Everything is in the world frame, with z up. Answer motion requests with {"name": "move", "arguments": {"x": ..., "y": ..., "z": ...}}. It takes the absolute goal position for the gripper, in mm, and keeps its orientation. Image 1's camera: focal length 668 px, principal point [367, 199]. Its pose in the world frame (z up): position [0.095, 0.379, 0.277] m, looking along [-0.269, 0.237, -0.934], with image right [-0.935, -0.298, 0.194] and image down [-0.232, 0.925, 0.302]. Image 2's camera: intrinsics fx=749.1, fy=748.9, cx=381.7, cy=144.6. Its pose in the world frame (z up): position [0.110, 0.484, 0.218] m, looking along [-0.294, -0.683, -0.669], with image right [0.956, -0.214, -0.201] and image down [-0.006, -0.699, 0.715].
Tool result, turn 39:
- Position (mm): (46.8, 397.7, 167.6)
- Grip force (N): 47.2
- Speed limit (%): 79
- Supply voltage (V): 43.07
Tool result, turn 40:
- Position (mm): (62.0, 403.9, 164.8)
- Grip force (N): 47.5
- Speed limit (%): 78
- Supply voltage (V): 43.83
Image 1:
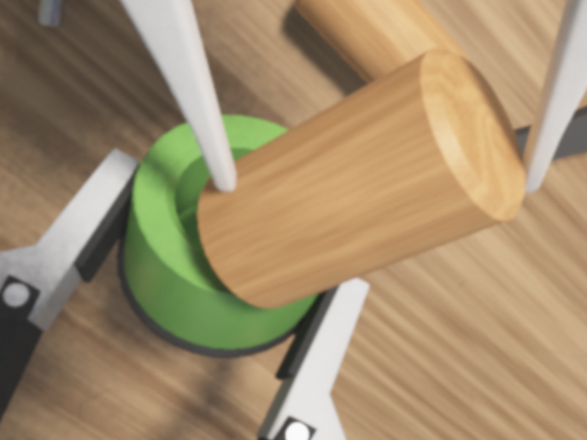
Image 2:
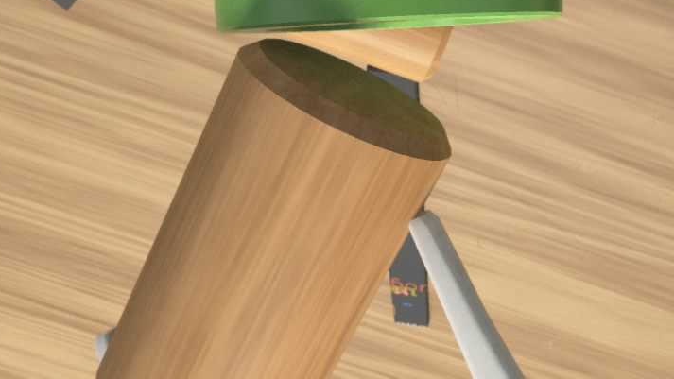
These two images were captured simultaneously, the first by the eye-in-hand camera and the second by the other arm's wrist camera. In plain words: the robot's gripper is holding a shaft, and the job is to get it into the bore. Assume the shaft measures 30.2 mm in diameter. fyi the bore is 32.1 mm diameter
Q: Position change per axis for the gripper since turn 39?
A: (15.2, 6.2, -2.8)
